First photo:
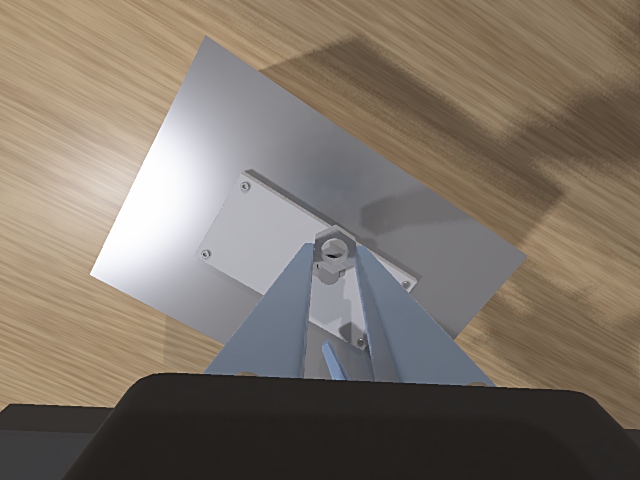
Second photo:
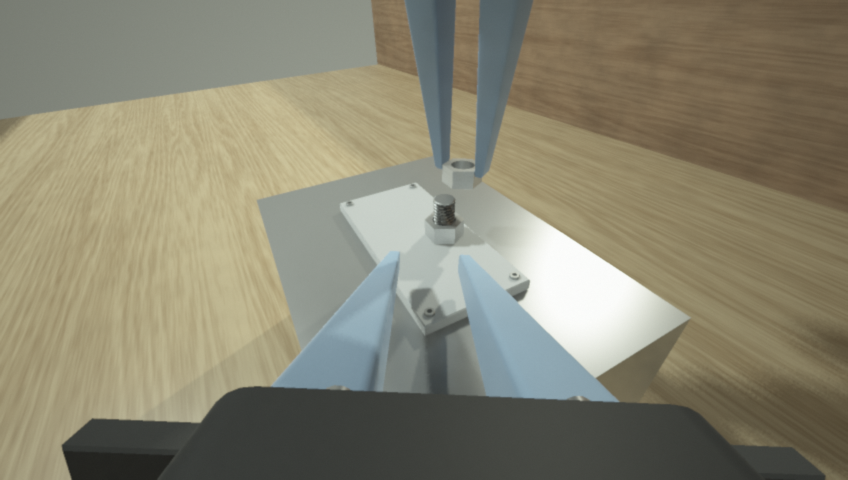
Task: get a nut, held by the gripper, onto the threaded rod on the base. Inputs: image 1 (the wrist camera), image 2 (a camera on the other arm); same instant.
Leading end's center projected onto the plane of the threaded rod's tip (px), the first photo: (334, 244)
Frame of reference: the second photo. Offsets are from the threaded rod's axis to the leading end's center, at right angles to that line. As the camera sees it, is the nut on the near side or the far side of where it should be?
the far side
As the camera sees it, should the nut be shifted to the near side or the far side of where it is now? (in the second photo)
the near side
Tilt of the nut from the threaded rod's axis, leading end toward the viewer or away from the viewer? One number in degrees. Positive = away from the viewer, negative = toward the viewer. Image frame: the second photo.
-3
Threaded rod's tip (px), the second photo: (444, 198)
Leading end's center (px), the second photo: (461, 182)
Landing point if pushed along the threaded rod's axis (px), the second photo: (461, 186)
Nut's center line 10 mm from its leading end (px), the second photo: (462, 165)
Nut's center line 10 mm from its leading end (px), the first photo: (334, 251)
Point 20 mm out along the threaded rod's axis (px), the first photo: (329, 292)
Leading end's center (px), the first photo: (334, 245)
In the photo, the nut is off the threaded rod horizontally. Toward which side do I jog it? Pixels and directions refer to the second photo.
The left side
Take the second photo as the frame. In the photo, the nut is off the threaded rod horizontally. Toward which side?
The right side
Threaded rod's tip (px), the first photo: (328, 275)
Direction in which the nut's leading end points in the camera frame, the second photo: [0.01, 0.84, 0.55]
